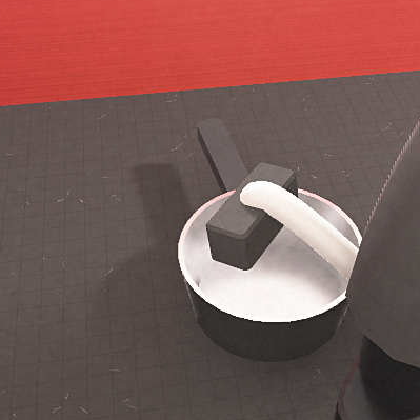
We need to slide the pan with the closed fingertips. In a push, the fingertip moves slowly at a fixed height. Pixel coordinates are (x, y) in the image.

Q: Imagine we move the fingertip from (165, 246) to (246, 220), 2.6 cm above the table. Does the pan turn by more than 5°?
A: Yes
